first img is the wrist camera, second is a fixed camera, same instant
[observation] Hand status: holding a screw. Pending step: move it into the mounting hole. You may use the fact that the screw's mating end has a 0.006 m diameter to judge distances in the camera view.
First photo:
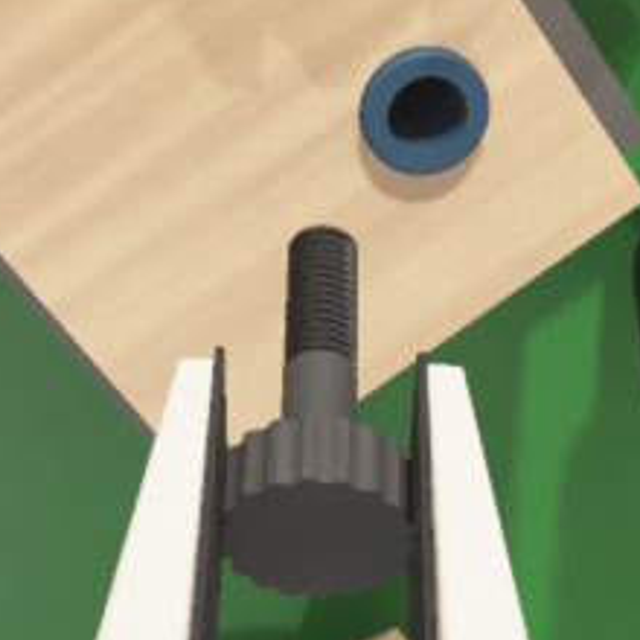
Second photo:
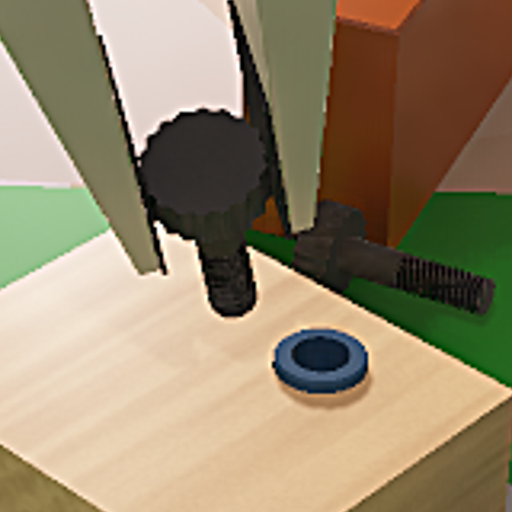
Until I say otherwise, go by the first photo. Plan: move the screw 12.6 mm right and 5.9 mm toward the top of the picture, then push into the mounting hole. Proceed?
Not yet. Swing the screw's back end 12 deg right and 21 deg toward the top of the picture, pivoting on its leading end. Then make that move, and slide it straight in.
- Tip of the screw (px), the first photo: [323, 247]
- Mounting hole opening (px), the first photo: [427, 115]
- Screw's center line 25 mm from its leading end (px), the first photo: [316, 490]
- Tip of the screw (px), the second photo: [233, 298]
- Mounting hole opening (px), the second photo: [320, 354]
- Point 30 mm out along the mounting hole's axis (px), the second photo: [327, 152]
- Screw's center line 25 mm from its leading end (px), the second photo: [207, 183]
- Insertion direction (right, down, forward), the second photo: [-0.04, 0.81, 0.59]
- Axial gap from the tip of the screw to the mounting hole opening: 14.5 mm
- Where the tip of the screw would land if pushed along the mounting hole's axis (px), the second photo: [232, 394]
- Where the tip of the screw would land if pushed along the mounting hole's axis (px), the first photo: [291, 185]
